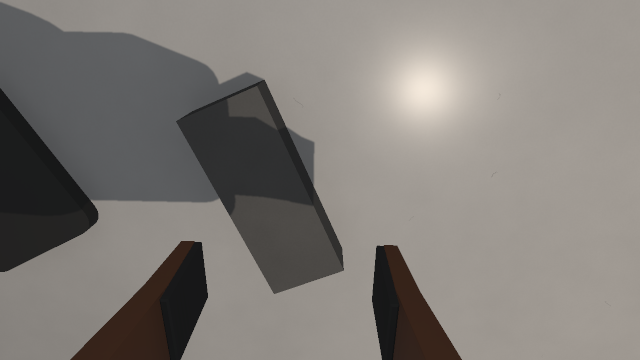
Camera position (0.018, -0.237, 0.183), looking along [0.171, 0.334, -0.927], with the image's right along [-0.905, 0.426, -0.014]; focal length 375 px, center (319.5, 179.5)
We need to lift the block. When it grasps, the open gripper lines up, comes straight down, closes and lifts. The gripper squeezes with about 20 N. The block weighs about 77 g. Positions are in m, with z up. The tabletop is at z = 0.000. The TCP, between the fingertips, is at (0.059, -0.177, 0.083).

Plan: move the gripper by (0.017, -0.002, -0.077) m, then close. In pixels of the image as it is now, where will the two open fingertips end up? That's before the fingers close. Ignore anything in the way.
(218, 189) and (323, 192)

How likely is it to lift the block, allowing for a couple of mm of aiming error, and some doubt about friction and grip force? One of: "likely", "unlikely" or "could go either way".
likely
